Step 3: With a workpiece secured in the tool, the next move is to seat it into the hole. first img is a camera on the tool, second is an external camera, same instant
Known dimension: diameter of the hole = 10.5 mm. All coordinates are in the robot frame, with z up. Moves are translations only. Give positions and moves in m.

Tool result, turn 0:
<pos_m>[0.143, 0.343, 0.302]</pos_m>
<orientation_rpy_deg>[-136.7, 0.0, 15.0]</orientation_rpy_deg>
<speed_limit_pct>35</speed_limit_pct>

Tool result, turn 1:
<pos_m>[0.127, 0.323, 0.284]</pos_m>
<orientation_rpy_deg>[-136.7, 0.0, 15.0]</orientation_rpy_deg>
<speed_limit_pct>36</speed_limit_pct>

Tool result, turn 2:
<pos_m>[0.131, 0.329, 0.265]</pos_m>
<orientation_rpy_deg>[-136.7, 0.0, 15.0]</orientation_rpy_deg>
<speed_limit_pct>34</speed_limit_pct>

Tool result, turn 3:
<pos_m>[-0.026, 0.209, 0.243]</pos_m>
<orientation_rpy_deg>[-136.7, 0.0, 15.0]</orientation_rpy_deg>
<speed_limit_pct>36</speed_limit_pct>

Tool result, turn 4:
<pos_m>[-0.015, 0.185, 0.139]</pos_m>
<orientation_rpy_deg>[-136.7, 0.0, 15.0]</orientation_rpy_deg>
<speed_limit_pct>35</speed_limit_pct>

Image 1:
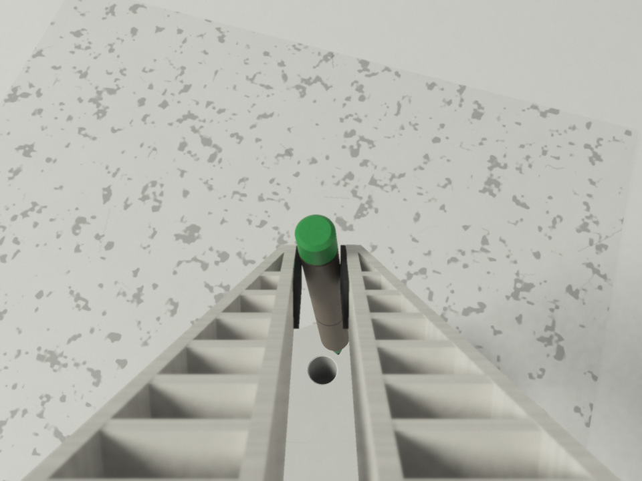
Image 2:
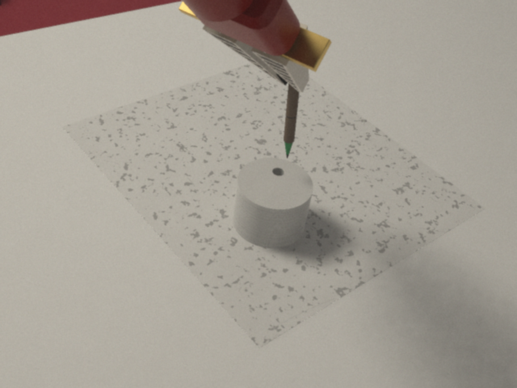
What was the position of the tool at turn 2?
[0.131, 0.329, 0.265]
